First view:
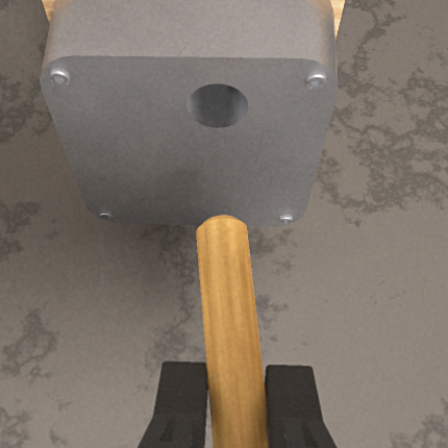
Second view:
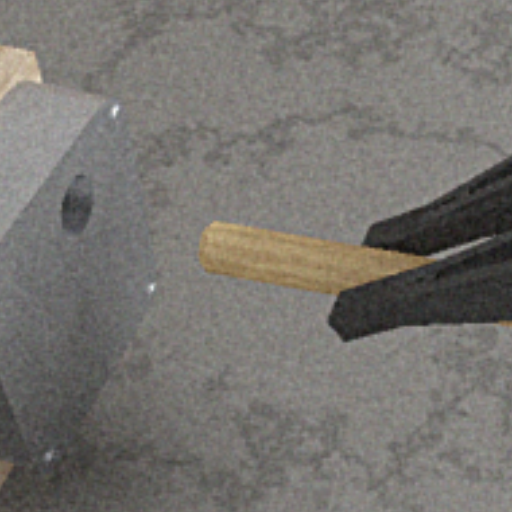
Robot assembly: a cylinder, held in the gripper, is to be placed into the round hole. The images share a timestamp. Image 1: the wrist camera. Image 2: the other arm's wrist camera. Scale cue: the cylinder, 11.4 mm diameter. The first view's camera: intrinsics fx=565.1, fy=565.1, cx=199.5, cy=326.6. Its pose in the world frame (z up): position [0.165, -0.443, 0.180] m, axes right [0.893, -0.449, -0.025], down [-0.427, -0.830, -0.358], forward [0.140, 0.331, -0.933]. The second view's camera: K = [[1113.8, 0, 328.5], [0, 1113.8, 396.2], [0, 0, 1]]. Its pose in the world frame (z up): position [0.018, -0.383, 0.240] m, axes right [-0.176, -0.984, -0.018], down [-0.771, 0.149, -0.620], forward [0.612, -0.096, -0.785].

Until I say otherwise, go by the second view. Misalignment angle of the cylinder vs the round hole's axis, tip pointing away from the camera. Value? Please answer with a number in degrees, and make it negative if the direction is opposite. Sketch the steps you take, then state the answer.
If it were straight, the cylinder would be seen about 70° from end-on
It's seen about 76° from end-on
Its rear end leans 76 - 70 = 6° further from the camera, so its tip points nearer to the camera
=> -6

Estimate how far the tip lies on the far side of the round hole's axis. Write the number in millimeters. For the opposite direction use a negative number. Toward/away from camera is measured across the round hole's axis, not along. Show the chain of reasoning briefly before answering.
The second view: tip at (203, 245), round hole at (77, 206)
The first view: tip at (220, 223), round hole at (217, 106)
Let g be the gap along the axis, d the offset away from the second view's camera, and s the offset downward in the second view
s ≈ 1.9 mm
In the second view it looks 27.8 mm out along the axis: 0.89 g + 0.45 d = 27.8
In the first view it looks 1.7 mm across the axis (right is positive): 0.7 d - 0.71 s = 1.7
Solving: g = 29.0 mm, d = 4.4 mm
=> +4.4

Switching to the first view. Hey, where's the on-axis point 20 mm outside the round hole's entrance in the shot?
(214, 178)

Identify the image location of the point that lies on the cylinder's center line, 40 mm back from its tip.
(237, 399)

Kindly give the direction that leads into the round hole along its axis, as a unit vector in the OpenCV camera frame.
[0.04, -0.93, 0.36]

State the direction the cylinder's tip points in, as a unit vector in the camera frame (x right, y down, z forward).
[-0.07, -0.95, 0.32]

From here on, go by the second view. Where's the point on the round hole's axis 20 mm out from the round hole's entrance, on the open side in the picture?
(160, 226)

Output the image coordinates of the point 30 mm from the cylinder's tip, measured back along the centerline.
(338, 269)

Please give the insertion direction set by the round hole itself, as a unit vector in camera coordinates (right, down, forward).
[-0.95, -0.24, 0.21]

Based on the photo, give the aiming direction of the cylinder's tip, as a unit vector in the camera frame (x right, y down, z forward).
[-0.98, -0.19, 0.11]

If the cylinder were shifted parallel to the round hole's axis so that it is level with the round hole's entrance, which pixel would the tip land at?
(84, 217)

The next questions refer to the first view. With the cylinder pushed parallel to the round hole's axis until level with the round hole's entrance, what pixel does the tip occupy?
(224, 120)

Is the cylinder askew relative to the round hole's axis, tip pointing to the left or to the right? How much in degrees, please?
Left, 7 deg

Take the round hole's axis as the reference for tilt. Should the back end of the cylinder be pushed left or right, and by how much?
Left, 7°

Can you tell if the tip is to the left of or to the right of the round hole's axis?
Right

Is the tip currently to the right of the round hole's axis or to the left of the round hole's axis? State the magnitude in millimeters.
Right, 1.7 mm
